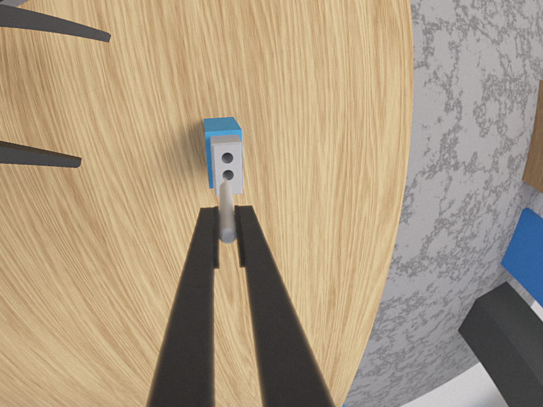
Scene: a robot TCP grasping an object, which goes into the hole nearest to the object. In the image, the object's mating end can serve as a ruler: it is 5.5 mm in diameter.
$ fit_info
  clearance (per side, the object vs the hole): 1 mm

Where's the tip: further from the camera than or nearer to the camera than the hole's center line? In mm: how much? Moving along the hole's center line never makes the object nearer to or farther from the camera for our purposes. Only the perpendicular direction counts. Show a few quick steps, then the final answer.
Tip at (224, 178), hole at (228, 175)
Gap along the axis ≈ 7.4 mm
Pushed straight in, it lands at (223, 173)
Its miss has a component of 2.5 px nearer to the camera
Scale that way ≈ 1.45 px/mm
Offset = 2.5 / 1.45 = 1.7 mm
Answer: 1.7 mm nearer
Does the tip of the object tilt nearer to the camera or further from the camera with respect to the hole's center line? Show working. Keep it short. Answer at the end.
Tip at (224, 178)
50 mm back along its center line: (226, 208)
If it were straight, that would be at (235, 221)
The difference has a component of 13.8 px nearer to the camera
At about 1.9 px/mm, that's 13.8 / 1.9 = 7.3 mm
Its back end leans asin(7.3 / 50) = 8° that way, so its tip points further from the camera
Answer: further
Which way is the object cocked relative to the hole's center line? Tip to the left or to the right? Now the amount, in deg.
3° right
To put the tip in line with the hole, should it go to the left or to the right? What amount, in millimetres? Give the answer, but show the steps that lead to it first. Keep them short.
Tip at (224, 178), hole at (228, 175)
Gap along the axis ≈ 7.4 mm
Pushed straight in, it lands at (223, 173)
Its miss has a component of 3.8 px to the left
Scale that way ≈ 1.58 px/mm
Offset = 3.8 / 1.58 = 2.4 mm
Answer: 2.4 mm right
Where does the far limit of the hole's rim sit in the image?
(229, 180)
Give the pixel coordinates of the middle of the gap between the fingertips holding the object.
(226, 211)
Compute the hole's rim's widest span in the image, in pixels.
12
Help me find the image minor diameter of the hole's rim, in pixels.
11
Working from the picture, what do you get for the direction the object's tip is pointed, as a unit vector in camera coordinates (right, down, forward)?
[-0.08, -0.40, 0.91]
